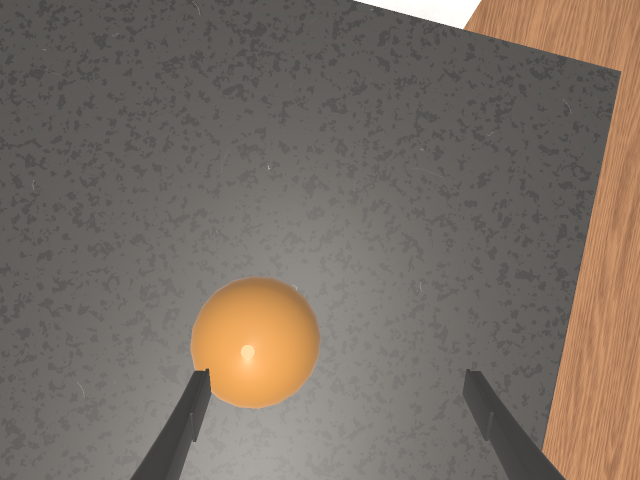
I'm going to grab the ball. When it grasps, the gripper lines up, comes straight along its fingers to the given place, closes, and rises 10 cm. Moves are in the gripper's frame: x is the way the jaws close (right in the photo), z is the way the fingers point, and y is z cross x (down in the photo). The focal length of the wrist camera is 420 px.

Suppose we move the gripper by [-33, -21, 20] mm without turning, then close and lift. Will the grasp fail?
Yes.
